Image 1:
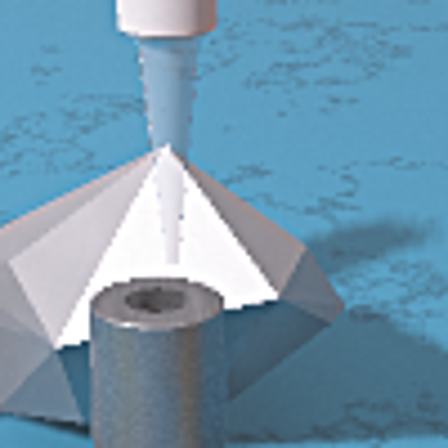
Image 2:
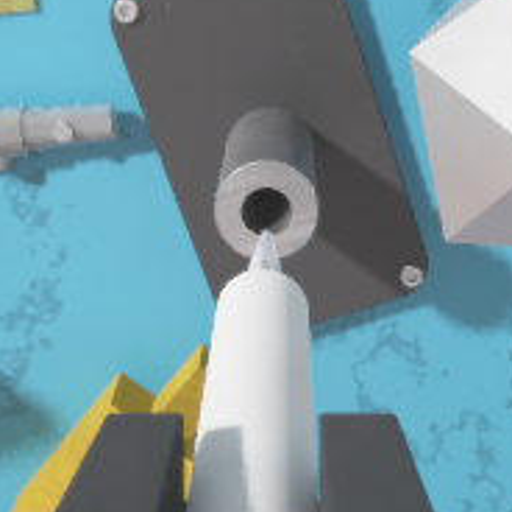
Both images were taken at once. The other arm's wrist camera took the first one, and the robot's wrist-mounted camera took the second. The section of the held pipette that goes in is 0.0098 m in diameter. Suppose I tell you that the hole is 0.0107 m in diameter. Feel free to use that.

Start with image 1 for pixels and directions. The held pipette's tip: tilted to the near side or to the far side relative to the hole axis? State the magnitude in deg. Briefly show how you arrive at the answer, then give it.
If it were straight, the held pipette would be seen about 69° from end-on
It's seen about 69° from end-on
Its rear end leans 69 - 69 = 0°
Answer: 0 degrees
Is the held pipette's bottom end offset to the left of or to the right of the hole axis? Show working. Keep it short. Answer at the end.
Tip at (172, 262), hole at (156, 299)
Gap along the axis ≈ 6.5 mm
Pushed straight in, it lands at (172, 301)
Its miss has a component of 16.2 px right
Scale that way ≈ 6.25 px/mm
Offset = 16.2 / 6.25 = 2.6 mm
Answer: Right
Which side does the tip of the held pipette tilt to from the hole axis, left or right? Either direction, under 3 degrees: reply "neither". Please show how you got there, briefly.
Tip at (172, 262)
30 mm back along its center line: (169, 80)
If it were straight, that would be at (169, 80)
The difference has a component of 0.0 px left
At about 6.48 px/mm, that's 0.0 / 6.48 = 0.0 mm
Its rear end leans asin(0.0 / 30) = 0° that way
Answer: neither
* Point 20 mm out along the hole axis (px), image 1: (154, 181)
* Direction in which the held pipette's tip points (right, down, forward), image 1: [0.03, 0.97, 0.26]
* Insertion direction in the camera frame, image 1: [0.03, 0.97, 0.26]
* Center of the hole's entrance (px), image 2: (266, 212)
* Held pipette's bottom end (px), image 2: (266, 234)
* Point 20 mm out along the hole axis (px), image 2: (264, 245)
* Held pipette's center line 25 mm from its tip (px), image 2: (264, 281)
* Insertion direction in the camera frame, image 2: [0.02, -0.27, 0.96]
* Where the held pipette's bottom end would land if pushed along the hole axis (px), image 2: (267, 224)
